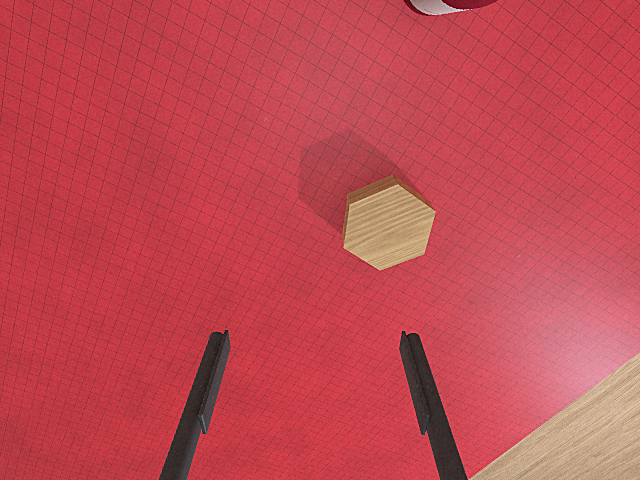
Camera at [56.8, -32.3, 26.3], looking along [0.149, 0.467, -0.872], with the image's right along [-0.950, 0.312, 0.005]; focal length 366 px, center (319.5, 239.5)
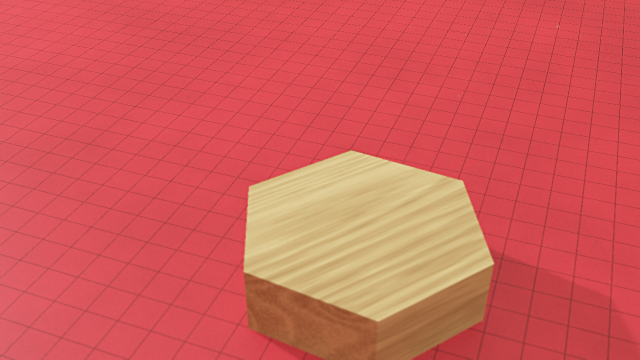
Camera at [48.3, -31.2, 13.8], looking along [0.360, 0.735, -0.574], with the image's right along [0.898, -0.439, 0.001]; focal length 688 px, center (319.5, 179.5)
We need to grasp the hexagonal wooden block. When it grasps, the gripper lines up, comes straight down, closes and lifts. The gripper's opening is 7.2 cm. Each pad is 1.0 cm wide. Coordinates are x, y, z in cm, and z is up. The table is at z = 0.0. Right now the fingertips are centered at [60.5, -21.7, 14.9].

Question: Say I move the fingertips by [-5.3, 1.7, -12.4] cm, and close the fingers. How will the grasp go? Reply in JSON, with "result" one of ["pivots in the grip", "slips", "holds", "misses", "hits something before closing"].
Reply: {"result": "misses"}
